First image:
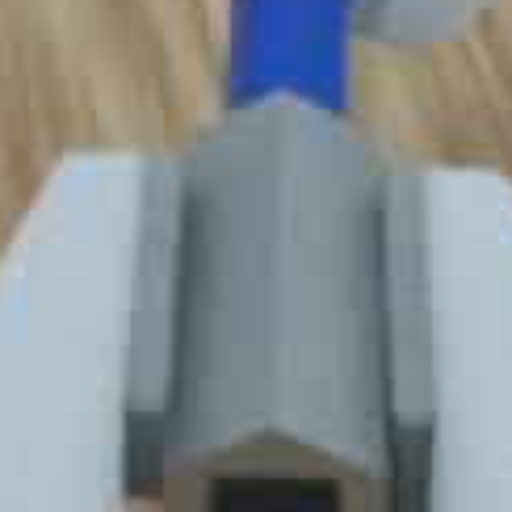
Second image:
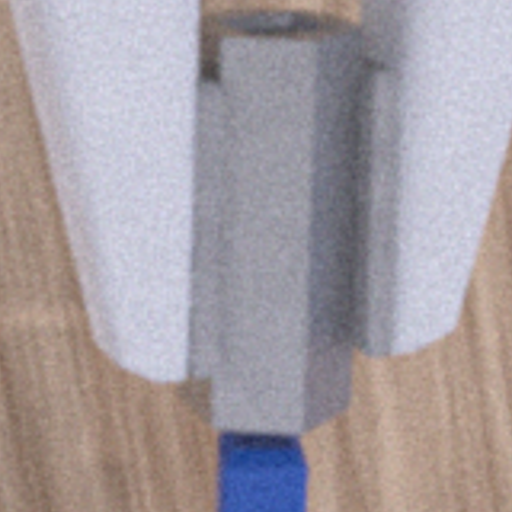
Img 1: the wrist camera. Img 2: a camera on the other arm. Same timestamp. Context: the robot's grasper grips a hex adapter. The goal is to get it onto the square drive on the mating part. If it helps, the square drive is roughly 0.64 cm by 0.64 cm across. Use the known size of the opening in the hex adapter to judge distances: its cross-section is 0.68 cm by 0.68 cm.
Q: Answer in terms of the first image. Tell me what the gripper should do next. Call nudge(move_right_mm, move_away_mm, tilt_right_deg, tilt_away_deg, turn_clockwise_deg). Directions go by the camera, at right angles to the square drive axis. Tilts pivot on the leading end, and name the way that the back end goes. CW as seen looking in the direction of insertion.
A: nudge(0.0, -0.1, 0, 1, 20)
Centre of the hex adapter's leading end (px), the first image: (282, 176)
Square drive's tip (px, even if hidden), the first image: (284, 149)
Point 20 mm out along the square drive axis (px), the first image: (279, 371)
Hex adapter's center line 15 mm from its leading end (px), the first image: (279, 340)
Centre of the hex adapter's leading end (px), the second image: (263, 405)
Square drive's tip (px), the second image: (262, 438)
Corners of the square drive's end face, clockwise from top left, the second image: (224, 425), (292, 424), (301, 452), (230, 452)
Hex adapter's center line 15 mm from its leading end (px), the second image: (268, 214)
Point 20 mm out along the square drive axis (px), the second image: (268, 182)
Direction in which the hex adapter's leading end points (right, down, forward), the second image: [-0.01, 0.98, 0.22]
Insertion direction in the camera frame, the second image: [0.00, 0.98, 0.21]
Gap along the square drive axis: 2.6 mm
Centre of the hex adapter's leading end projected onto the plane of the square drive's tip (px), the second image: (262, 438)
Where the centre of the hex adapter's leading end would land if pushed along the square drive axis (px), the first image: (283, 150)
